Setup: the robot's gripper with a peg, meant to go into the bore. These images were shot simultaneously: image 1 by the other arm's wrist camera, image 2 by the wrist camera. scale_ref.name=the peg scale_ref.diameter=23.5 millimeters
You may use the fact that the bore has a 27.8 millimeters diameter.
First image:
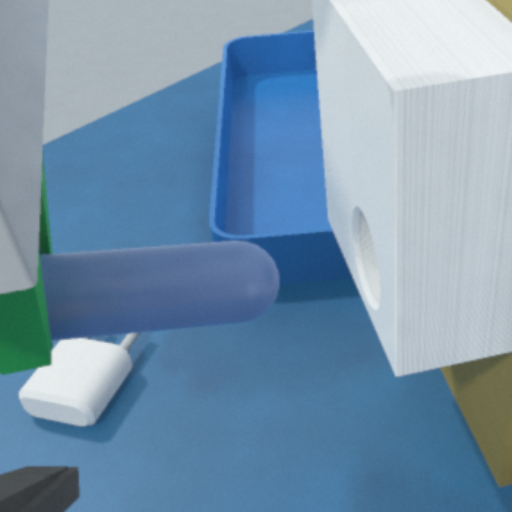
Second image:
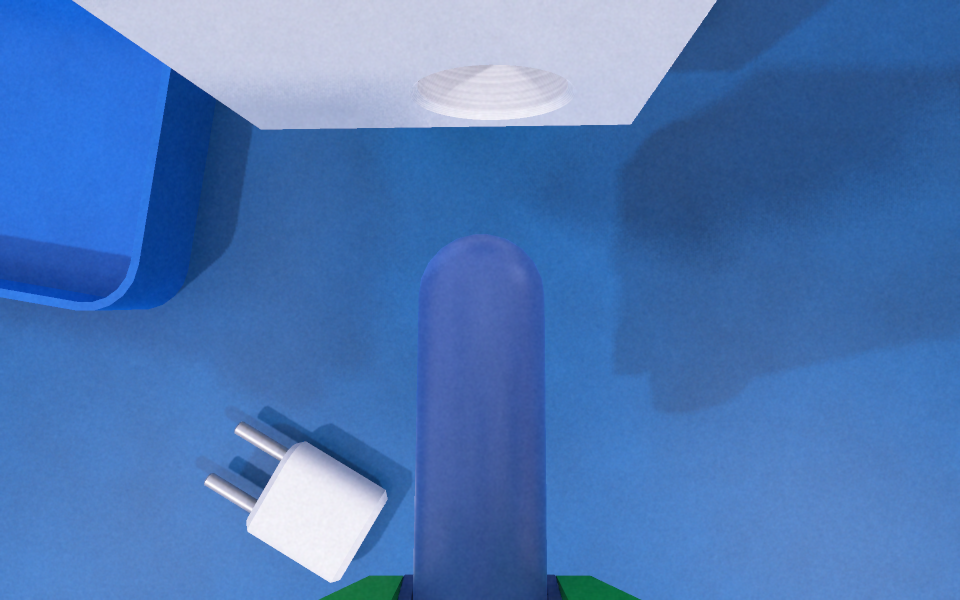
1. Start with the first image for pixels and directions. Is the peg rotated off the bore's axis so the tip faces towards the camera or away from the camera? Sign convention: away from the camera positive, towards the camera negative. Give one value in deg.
5

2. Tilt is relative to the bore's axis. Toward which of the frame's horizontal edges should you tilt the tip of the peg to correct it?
Toward the top edge

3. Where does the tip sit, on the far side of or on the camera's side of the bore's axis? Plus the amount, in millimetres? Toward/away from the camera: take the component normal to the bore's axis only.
Far side, 3.4 mm

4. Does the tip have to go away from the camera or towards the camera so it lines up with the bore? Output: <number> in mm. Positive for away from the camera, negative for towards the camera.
-3.4

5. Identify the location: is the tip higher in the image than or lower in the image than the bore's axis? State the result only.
Lower

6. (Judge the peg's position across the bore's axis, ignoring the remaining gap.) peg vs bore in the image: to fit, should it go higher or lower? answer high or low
high

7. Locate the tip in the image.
(278, 278)

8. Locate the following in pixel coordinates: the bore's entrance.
(365, 258)

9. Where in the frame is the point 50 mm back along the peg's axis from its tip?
(98, 293)

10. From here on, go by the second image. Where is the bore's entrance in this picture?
(492, 96)

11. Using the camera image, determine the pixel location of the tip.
(481, 236)

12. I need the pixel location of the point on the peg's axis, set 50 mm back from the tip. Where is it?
(480, 510)

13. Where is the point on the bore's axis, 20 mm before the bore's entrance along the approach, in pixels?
(492, 204)

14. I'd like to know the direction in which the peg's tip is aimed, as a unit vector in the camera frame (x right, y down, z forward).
[0.01, -0.99, 0.14]

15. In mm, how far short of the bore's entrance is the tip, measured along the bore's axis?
25.7 mm

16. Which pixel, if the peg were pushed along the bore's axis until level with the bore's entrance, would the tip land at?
(481, 101)

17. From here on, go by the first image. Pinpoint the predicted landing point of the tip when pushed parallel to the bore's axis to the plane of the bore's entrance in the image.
(363, 261)
